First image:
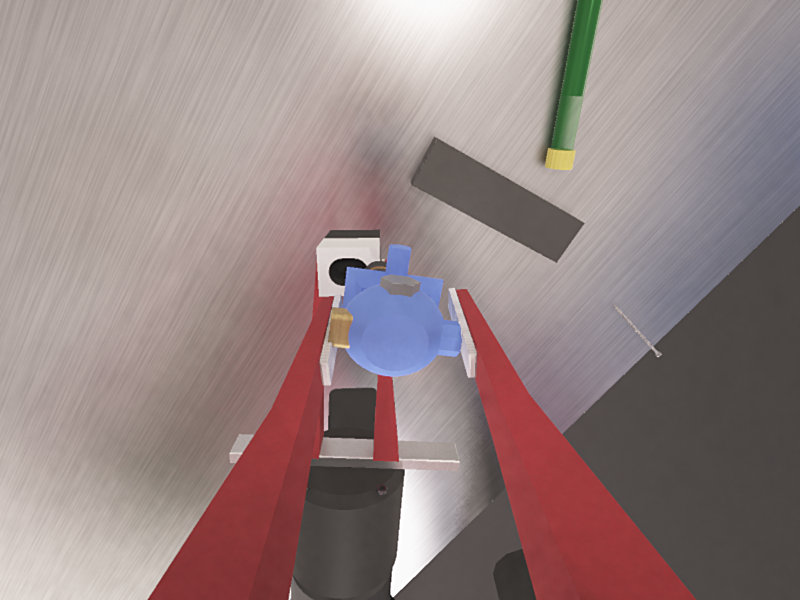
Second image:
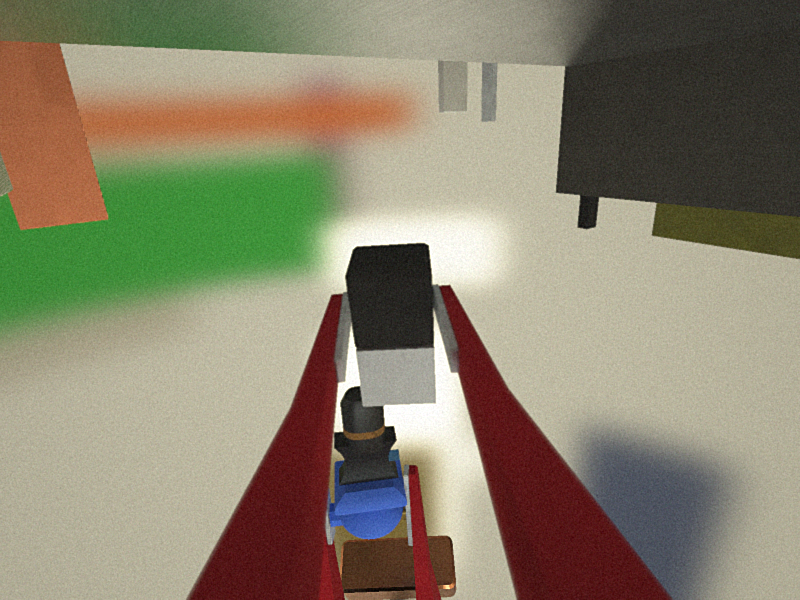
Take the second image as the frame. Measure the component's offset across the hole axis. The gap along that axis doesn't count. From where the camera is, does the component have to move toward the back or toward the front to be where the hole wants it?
front
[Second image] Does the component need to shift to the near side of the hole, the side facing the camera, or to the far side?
near
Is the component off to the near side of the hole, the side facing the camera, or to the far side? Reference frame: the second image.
far
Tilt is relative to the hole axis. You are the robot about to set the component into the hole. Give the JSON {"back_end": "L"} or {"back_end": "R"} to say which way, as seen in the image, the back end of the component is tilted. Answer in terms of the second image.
{"back_end": "L"}
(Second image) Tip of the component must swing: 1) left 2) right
1
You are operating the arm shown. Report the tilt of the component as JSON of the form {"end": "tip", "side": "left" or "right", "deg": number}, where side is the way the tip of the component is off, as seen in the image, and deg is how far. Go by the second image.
{"end": "tip", "side": "right", "deg": 2}
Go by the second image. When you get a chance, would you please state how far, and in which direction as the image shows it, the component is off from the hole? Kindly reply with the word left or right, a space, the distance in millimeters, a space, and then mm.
left 12.0 mm
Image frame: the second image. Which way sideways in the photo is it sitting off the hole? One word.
left
